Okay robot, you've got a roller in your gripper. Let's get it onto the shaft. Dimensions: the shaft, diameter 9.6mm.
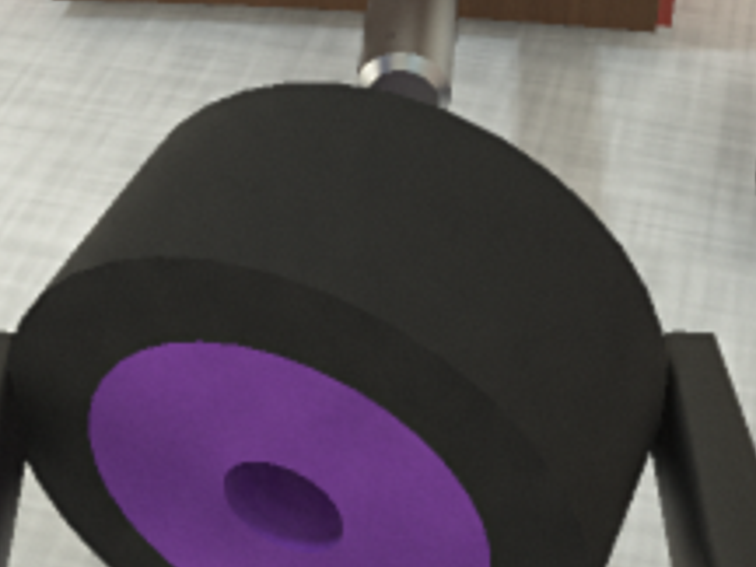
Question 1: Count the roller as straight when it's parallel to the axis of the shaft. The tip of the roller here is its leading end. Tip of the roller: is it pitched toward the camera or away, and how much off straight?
Toward, 2°

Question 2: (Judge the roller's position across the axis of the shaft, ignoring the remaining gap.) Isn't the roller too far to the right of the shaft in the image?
Yes

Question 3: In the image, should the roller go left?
Yes

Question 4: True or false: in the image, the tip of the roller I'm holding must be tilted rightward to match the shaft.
False

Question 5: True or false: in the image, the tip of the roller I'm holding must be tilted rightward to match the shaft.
False

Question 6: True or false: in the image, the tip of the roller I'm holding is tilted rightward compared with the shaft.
True

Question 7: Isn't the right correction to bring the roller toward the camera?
No

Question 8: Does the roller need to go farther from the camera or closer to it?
Farther from the camera, by 0.8 mm.
